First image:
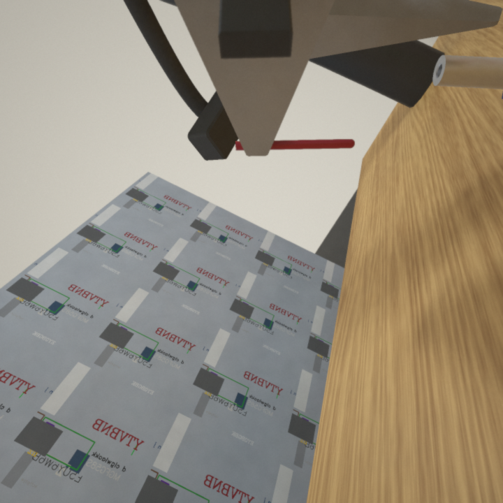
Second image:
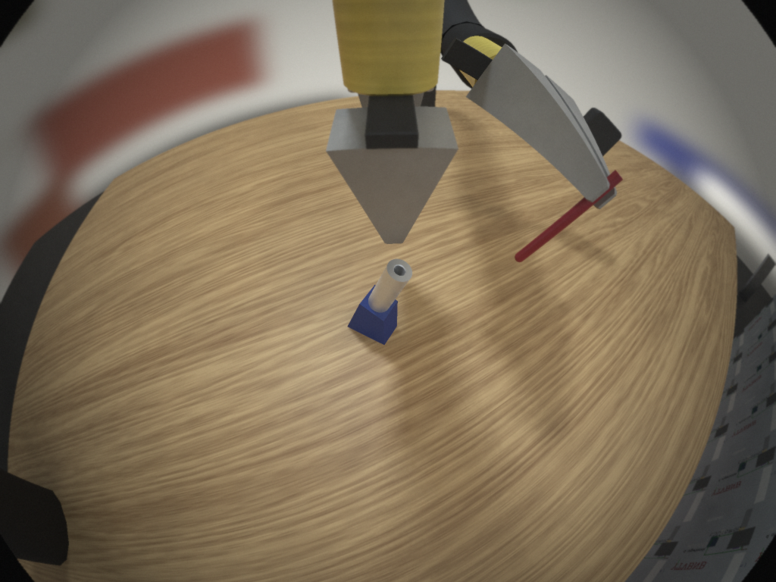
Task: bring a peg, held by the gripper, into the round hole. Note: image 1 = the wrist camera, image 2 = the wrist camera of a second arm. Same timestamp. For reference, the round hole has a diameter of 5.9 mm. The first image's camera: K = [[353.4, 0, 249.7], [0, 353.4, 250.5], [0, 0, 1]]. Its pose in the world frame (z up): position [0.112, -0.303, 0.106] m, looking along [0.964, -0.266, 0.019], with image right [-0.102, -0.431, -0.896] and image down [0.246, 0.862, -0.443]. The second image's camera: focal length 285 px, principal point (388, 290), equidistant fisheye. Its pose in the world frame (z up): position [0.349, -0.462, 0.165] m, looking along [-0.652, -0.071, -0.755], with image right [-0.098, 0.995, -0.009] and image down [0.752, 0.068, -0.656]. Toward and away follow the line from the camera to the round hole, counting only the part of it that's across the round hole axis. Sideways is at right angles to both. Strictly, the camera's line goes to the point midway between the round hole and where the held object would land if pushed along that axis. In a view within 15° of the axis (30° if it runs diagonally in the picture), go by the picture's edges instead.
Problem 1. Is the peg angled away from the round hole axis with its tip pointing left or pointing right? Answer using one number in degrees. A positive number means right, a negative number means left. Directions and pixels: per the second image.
-5
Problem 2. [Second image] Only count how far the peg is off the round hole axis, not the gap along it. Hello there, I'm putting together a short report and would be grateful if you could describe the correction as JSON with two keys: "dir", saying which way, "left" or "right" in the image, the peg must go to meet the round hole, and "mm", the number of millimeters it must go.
{"dir": "left", "mm": 37.3}
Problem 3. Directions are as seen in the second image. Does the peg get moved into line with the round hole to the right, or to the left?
left
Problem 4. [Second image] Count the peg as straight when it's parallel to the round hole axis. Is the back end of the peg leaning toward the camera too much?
No
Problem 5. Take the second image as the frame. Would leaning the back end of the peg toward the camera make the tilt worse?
No
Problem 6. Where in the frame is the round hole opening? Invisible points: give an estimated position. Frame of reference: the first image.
(439, 70)
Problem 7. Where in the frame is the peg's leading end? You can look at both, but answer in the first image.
(354, 143)
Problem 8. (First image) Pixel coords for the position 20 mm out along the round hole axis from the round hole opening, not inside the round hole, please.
(397, 68)
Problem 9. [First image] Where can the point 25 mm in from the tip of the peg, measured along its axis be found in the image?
(303, 144)
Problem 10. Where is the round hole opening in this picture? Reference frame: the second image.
(399, 270)
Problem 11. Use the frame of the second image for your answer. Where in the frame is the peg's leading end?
(516, 259)
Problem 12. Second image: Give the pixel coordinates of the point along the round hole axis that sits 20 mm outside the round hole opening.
(415, 246)
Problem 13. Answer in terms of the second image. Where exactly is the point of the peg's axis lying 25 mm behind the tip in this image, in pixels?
(558, 226)
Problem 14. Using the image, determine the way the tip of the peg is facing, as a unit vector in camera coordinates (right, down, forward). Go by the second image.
[-0.41, 0.46, 0.79]
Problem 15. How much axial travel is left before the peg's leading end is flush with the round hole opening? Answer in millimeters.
38.8 mm
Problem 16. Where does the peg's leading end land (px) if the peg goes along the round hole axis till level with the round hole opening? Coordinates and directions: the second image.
(470, 300)
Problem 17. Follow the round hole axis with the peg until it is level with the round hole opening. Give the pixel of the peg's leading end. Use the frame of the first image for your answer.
(437, 148)
